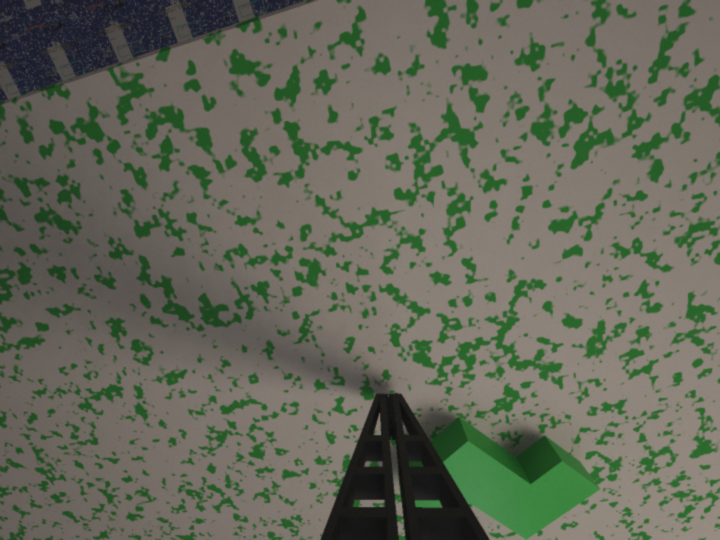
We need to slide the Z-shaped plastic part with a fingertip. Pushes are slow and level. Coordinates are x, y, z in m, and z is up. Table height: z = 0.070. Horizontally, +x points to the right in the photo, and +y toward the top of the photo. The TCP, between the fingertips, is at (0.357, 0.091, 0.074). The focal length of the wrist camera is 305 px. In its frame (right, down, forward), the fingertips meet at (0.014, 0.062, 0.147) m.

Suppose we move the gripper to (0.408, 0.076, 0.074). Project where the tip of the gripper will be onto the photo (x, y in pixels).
(489, 425)

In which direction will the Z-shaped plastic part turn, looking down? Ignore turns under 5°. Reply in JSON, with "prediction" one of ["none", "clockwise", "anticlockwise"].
{"prediction": "clockwise"}

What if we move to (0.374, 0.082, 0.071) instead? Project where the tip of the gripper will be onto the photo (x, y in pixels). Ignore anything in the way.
(420, 409)

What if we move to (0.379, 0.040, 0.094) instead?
(434, 520)
